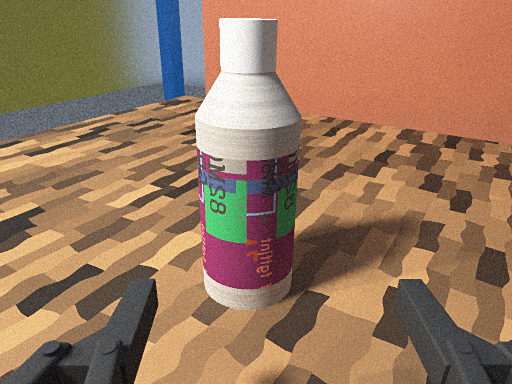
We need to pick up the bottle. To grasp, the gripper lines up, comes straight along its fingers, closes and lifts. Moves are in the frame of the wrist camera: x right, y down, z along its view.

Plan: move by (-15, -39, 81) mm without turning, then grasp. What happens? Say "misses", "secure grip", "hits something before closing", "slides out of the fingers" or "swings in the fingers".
secure grip

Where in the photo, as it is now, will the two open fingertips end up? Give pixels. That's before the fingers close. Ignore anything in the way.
(167, 185) and (318, 186)

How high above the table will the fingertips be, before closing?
69 mm

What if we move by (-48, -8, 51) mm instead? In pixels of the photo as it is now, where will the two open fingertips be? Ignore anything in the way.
(83, 248) and (259, 249)

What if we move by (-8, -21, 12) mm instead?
(143, 230) and (363, 231)

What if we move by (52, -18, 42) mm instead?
(293, 230) and (476, 231)
